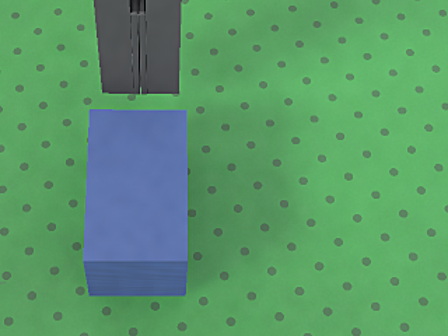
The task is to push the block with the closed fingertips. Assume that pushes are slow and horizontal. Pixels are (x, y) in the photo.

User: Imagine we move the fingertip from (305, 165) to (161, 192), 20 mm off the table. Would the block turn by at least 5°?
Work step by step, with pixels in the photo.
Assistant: In the photo, it goes mostly left.
The center of mass is at (137, 203). Projected to the push's height, it's at (137, 194).
The push's line passes through the center of mass.
Pushing left, through the center of mass, slides it with almost no turn.
Answer: No.
